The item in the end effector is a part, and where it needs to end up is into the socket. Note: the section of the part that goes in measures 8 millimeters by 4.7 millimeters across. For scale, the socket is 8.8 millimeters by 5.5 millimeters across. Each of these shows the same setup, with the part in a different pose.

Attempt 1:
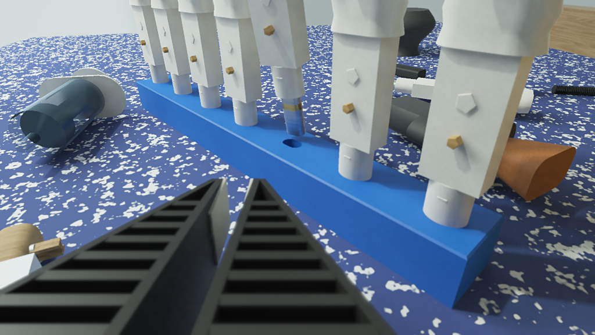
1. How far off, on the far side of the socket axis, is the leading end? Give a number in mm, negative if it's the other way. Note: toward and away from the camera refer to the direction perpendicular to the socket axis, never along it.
+3.9
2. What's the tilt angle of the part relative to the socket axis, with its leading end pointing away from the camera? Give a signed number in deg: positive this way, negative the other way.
+5.2
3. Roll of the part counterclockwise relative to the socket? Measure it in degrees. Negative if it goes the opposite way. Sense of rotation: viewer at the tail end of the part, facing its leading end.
+12.1
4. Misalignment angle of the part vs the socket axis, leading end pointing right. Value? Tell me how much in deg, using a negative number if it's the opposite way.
+7.0
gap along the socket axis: 2.7 mm

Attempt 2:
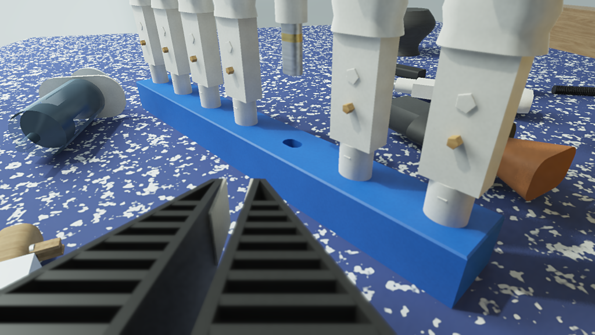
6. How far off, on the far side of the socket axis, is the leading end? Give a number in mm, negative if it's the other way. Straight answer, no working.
-1.6
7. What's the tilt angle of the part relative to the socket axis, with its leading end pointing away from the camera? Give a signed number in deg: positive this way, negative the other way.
0.0
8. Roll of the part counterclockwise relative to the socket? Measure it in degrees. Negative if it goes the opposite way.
-1.9
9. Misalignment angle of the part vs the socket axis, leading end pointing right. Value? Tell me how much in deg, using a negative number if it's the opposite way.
0.0
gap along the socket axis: 27.1 mm

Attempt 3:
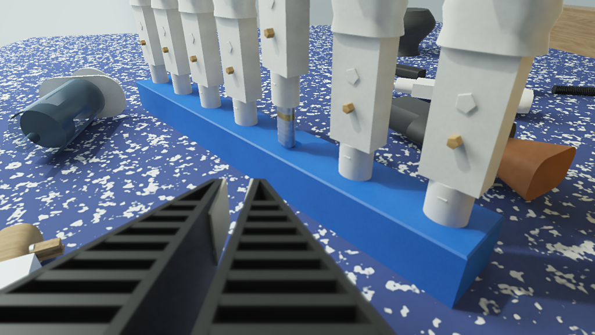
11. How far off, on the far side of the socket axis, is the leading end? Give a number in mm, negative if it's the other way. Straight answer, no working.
-2.5
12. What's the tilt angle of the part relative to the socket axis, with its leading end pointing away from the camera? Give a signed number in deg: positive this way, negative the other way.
+3.6
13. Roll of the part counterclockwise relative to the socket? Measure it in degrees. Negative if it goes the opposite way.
-8.1
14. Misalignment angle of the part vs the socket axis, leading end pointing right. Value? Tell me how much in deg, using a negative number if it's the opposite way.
-0.7
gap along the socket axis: 1.5 mm

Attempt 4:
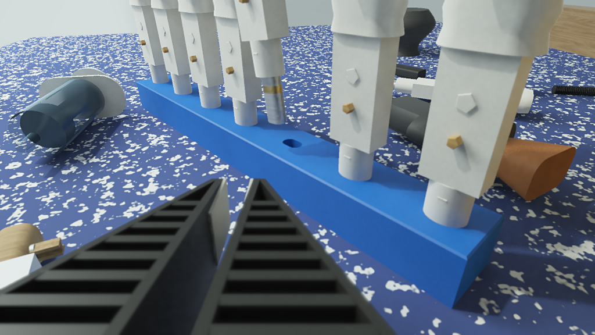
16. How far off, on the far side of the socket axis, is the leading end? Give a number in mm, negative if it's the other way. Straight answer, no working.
-5.4
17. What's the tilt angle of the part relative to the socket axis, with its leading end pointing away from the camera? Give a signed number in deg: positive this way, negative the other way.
-6.6
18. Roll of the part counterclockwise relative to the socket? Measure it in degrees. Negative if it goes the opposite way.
-3.0
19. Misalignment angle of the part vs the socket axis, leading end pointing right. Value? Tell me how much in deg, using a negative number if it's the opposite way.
+5.7
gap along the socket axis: 11.3 mm

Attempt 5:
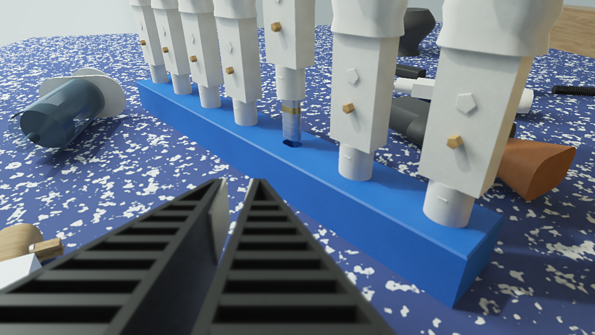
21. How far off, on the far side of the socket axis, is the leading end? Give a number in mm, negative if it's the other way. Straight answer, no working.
0.0
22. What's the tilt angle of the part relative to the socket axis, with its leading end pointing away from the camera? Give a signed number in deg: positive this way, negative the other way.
0.0
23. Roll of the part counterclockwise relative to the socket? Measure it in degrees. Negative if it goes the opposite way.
0.0
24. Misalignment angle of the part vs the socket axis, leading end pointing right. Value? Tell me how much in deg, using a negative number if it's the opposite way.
0.0
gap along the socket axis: 2.4 mm

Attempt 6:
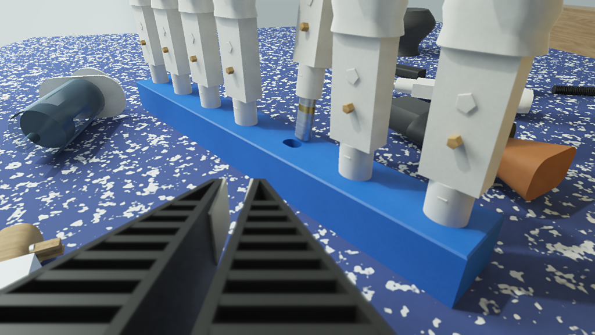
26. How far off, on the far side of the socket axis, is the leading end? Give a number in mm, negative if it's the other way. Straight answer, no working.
+3.4
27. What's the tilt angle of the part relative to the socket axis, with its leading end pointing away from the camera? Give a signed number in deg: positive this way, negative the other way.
-7.8
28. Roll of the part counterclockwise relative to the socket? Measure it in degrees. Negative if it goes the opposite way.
-13.7
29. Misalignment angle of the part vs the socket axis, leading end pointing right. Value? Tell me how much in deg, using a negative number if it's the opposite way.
-8.2
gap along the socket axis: 0.7 mm

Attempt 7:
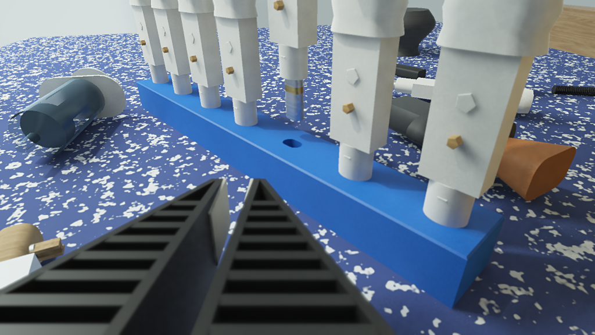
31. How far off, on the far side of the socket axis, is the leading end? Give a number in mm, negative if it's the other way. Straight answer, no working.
+5.3
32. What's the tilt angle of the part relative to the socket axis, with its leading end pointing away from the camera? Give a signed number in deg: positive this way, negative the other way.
+1.6
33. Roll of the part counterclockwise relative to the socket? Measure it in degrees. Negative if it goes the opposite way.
-2.6
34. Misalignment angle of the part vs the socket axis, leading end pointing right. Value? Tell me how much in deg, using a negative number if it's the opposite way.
+0.2
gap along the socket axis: 8.3 mm
